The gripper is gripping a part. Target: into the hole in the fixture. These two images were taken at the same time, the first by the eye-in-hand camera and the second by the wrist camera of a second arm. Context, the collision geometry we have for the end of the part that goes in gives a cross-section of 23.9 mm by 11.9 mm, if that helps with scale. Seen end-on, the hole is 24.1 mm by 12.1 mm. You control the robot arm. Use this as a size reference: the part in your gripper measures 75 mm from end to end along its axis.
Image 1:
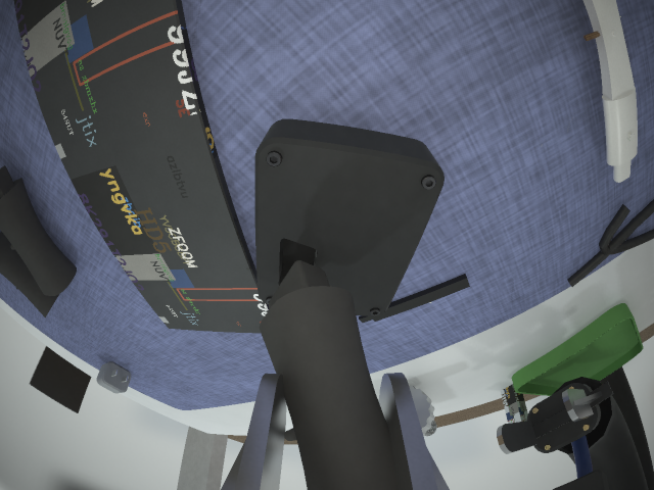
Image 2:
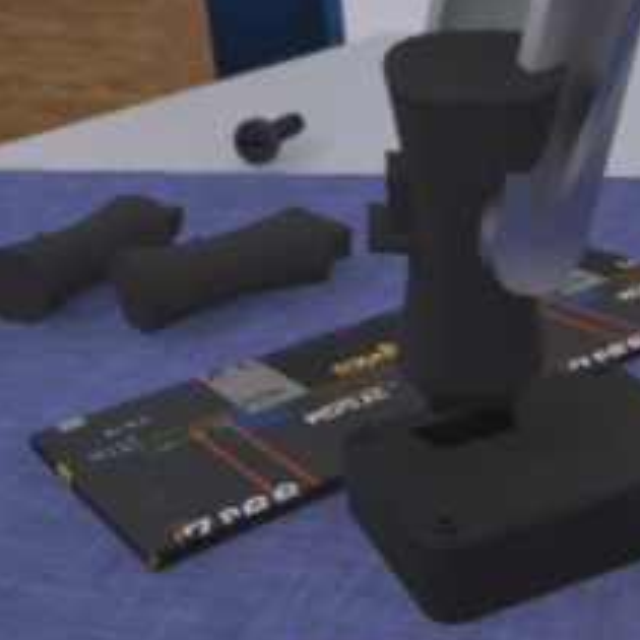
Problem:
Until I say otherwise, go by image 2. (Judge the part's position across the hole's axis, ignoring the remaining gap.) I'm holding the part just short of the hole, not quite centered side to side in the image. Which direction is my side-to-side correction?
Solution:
Leftward.

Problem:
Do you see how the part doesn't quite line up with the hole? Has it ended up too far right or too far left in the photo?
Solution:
It's ended up too far right.

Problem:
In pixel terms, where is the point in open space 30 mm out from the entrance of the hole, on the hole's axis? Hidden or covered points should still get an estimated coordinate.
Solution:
[459, 295]

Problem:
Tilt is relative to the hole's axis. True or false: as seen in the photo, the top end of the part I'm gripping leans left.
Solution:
False

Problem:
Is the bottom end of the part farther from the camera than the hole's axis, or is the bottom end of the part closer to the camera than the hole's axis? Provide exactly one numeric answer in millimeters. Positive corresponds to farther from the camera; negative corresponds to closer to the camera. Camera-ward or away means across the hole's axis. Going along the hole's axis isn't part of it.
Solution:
-0.6

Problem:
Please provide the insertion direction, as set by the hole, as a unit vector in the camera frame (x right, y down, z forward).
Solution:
[0.07, 0.93, 0.36]

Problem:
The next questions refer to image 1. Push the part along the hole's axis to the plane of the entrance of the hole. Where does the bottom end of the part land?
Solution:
[299, 266]

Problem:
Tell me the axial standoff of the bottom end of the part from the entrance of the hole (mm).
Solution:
8.3 mm

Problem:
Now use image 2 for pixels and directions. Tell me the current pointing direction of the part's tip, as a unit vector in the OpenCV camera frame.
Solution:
[0.00, 0.77, 0.64]

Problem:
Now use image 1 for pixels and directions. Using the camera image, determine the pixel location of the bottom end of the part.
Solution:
[297, 284]

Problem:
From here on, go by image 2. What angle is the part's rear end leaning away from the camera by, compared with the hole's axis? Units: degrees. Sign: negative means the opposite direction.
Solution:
-18

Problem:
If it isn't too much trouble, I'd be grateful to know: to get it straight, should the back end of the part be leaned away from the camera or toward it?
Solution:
Away

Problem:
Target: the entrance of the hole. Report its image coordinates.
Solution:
[468, 426]

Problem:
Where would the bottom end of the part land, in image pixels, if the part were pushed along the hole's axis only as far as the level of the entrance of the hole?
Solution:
[472, 427]

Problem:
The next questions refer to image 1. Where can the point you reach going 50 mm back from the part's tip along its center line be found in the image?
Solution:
[344, 443]

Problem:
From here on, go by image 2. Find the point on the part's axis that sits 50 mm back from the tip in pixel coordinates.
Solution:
[472, 192]

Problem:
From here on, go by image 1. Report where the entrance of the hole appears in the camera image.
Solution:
[296, 266]

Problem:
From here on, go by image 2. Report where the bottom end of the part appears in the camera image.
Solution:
[469, 392]

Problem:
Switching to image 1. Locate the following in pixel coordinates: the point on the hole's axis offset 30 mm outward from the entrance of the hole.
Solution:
[286, 344]

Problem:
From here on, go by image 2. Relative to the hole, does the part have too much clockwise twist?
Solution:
Yes.

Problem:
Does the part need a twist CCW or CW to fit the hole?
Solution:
It needs a 21° twist CCW.
